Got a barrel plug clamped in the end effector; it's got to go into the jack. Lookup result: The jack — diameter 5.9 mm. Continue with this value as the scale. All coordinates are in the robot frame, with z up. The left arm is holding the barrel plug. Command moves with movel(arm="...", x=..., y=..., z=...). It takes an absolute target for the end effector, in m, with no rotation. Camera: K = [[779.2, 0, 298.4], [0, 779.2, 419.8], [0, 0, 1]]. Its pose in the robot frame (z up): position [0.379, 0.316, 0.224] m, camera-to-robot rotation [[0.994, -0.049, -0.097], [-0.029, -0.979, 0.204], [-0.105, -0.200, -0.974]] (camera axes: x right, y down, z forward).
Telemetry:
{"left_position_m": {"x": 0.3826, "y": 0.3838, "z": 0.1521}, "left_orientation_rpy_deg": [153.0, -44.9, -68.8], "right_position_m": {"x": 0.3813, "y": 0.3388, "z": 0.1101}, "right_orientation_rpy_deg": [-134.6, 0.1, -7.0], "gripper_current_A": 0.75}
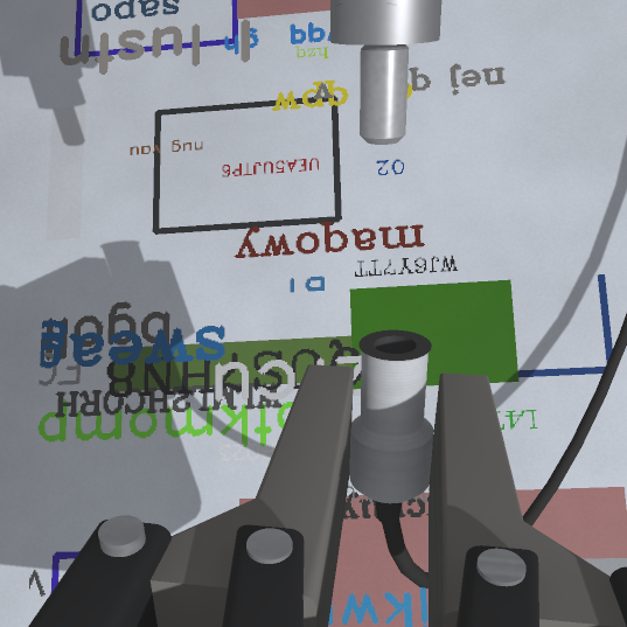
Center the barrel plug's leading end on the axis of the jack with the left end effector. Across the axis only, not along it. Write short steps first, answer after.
Now at {"x": 0.3826, "y": 0.3838, "z": 0.1521}
Move by {"x": 0.0026, "y": 0.0004, "z": -0.0007}
x: 0.3826 + 0.0026 = 0.3852
y: 0.3838 + 0.0004 = 0.3842
z: 0.1521 - 0.0007 = 0.1514
Answer: movel(arm="left", x=0.3852, y=0.3842, z=0.1514)

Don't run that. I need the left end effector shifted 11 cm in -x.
movel(arm="left", x=0.2726, y=0.3838, z=0.1521)
